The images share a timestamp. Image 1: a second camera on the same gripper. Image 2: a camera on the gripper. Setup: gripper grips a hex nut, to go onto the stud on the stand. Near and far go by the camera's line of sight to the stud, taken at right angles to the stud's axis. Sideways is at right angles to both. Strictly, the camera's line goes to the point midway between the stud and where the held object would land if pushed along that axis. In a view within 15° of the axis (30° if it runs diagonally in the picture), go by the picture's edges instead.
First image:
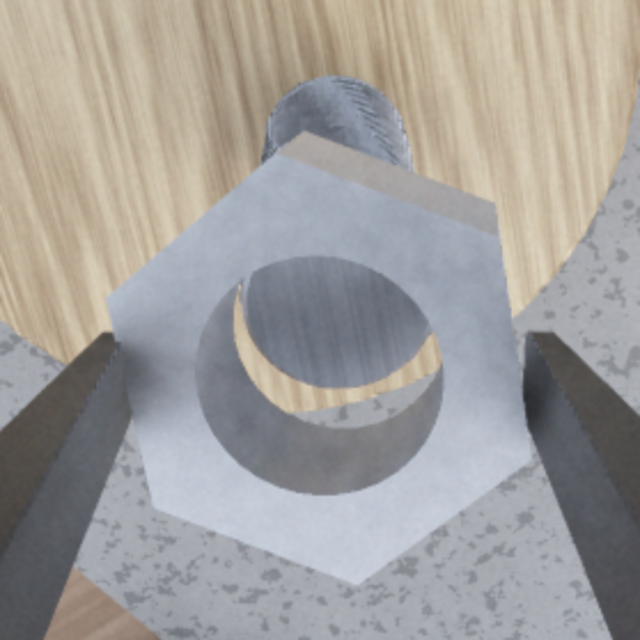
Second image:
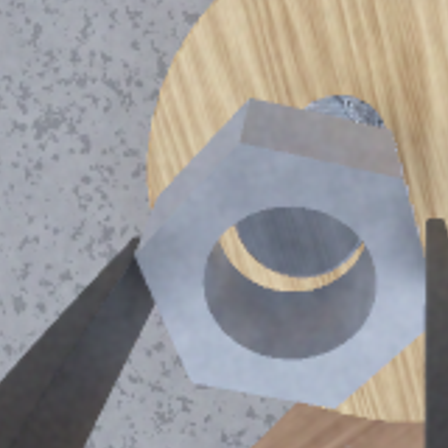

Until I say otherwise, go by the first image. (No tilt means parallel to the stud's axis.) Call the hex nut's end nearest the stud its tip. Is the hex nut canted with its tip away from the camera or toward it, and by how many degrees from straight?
Tip away from the camera, 10°
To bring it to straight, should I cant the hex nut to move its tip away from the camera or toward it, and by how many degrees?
Tip toward the camera, 10°
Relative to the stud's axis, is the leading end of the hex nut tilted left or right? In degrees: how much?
6° right
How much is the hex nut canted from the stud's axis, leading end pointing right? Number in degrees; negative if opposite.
6
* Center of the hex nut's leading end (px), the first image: x=339, y=325
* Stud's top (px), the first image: x=338, y=305
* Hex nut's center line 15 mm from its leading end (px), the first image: x=324, y=363
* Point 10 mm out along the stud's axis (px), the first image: x=339, y=341
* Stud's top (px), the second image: x=298, y=213
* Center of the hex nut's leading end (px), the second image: x=292, y=224
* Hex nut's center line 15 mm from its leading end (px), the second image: x=290, y=268
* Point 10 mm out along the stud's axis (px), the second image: x=289, y=230
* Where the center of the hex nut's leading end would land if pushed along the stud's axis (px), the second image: x=298, y=214
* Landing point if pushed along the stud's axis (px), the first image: x=339, y=303
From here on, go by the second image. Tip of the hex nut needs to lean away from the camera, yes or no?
Yes
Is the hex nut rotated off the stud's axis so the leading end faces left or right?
Left
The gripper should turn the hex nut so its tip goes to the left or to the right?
So the tip goes to the right.
